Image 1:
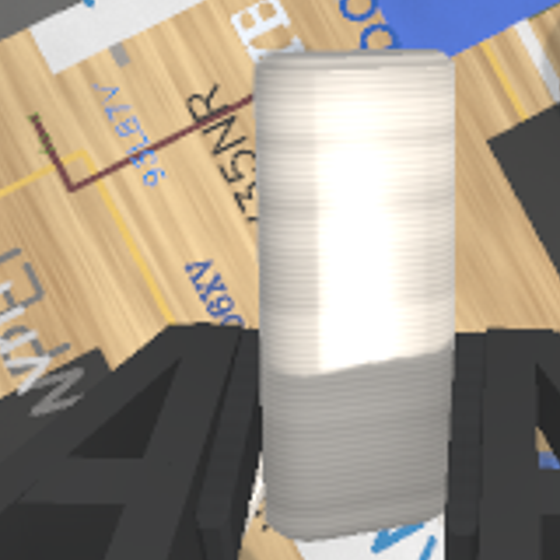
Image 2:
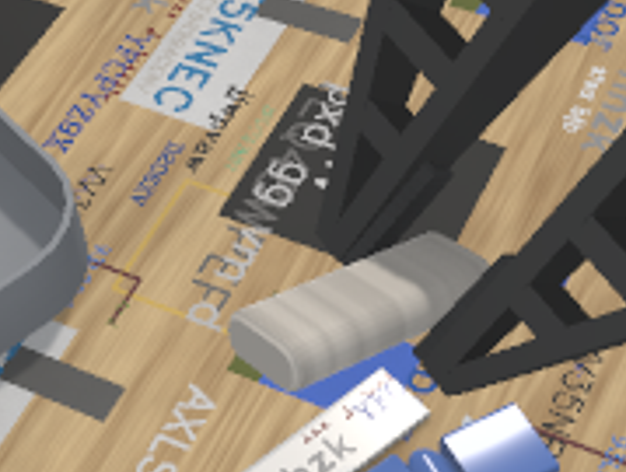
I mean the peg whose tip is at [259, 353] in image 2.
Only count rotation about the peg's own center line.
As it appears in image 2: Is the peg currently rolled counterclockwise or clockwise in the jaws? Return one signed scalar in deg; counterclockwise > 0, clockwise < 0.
23

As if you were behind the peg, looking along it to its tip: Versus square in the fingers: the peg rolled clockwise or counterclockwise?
Clockwise

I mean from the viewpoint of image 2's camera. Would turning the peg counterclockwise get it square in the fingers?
No

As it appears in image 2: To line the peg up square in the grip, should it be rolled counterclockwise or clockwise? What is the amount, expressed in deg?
23 degrees clockwise
